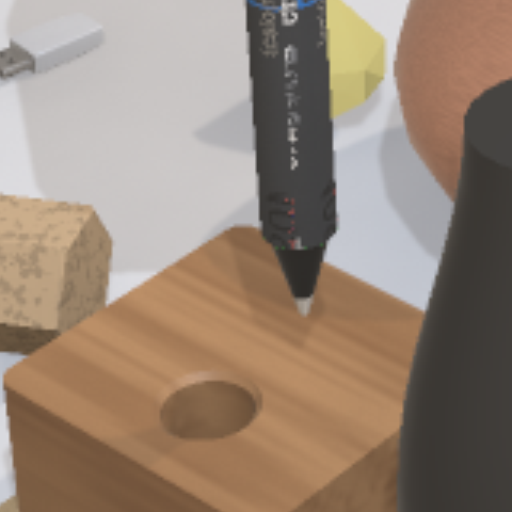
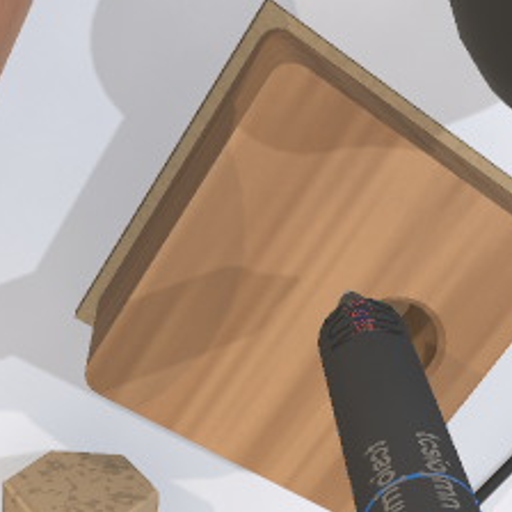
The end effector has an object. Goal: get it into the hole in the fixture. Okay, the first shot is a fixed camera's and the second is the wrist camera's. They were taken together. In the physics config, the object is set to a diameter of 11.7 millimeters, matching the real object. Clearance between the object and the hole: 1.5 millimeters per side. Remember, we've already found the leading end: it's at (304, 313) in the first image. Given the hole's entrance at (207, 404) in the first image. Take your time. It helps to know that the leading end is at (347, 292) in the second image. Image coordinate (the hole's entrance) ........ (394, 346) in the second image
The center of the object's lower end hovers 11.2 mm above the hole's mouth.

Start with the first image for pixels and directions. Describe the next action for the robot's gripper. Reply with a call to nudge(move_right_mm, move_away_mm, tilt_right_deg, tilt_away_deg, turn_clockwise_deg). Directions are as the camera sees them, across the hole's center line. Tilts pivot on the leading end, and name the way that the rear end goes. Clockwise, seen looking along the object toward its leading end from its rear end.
nudge(-15.7, -5.6, 0, 0, 0)

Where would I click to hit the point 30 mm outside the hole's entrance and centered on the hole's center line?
(194, 243)

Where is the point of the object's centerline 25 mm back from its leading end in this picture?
(296, 178)

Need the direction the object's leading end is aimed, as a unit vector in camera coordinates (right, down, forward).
[0.00, 0.90, 0.44]

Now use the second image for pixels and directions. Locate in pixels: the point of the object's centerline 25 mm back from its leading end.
(372, 372)

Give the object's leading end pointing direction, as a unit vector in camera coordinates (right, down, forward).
[-0.17, -0.53, 0.83]

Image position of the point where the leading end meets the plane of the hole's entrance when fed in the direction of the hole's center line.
(338, 263)

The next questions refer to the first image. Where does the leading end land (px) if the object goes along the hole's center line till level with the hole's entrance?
(307, 372)

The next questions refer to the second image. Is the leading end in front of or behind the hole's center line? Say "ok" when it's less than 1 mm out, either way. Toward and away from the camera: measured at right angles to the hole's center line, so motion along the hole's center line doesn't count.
in front

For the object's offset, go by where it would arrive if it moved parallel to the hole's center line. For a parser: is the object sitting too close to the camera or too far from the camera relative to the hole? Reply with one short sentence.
It is too close to the camera.
